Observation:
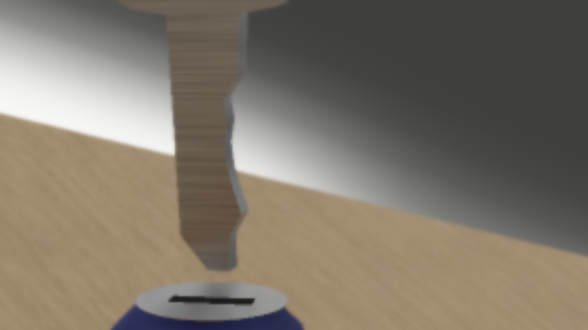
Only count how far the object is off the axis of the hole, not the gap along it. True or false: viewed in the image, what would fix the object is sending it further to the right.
False

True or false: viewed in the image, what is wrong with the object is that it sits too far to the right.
True

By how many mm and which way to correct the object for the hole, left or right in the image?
0.9 mm left

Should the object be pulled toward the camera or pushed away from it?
pulled

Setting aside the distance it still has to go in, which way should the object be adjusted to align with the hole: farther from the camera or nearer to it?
Nearer

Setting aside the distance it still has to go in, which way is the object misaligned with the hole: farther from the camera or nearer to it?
Farther

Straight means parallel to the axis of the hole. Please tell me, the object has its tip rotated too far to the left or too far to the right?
Too far to the right.

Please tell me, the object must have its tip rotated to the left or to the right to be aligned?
To the left.

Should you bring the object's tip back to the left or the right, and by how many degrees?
The left, 2.7°
